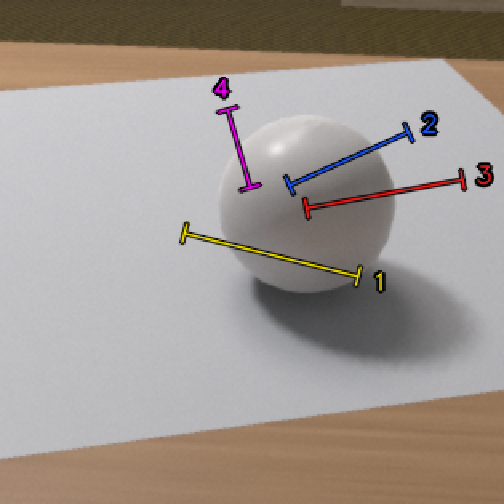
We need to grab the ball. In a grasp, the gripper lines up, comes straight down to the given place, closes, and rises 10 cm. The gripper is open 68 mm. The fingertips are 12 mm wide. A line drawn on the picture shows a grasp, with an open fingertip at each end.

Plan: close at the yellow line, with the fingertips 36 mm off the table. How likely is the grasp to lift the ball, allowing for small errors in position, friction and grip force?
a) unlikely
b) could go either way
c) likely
a
